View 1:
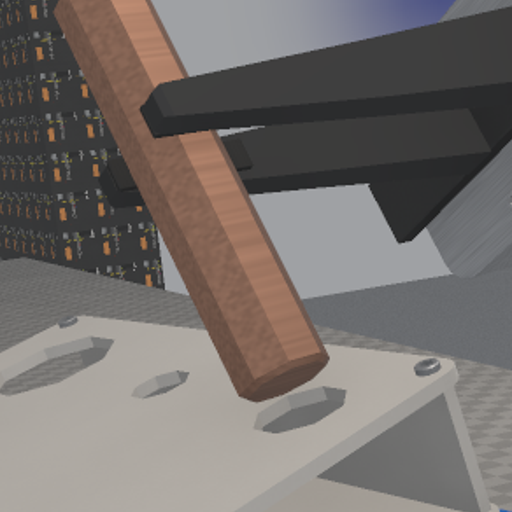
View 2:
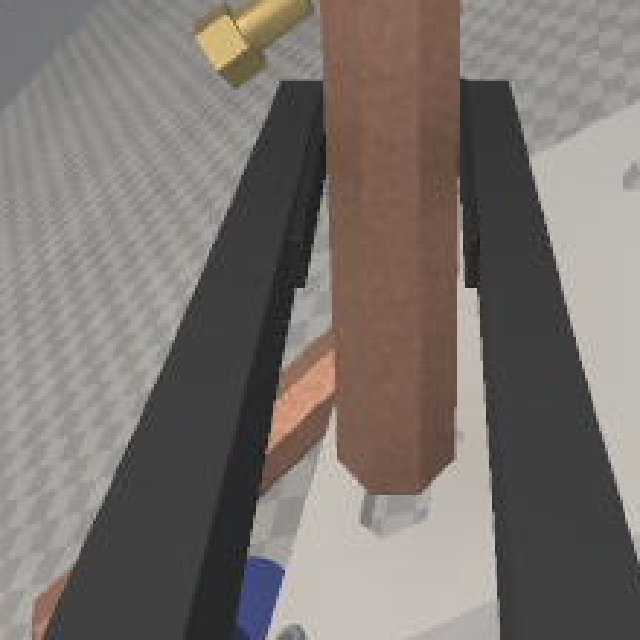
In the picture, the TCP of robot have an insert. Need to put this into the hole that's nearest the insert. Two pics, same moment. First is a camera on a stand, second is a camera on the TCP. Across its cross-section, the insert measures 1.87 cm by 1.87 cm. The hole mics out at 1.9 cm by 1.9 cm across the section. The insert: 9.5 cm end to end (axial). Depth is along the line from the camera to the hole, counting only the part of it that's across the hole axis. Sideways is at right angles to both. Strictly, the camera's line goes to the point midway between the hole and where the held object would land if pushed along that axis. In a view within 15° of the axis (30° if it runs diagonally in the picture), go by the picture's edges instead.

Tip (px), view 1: (287, 382)
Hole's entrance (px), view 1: (300, 409)
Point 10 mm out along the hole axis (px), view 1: (284, 365)
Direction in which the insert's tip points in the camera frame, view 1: [0.45, 0.87, -0.20]
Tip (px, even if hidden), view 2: (397, 439)
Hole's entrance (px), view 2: (412, 475)
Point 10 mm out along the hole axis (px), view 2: (380, 422)
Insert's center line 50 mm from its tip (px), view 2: (393, 176)
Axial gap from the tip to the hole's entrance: 6 mm
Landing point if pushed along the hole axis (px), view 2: (416, 472)
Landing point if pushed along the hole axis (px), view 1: (297, 409)
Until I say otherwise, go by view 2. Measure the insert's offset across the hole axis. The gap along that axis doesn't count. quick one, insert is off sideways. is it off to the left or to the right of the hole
to the right
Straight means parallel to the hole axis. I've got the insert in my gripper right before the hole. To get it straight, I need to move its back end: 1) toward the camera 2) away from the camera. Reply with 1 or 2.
2
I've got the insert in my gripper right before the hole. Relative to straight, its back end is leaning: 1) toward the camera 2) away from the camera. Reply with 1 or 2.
1
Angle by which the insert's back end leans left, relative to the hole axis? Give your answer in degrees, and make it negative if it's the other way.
-21
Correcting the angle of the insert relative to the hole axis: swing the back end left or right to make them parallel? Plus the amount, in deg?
Left, 21 degrees
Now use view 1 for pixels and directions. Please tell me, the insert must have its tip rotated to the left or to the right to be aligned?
To the left.
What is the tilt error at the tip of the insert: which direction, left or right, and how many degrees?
Right, 6°
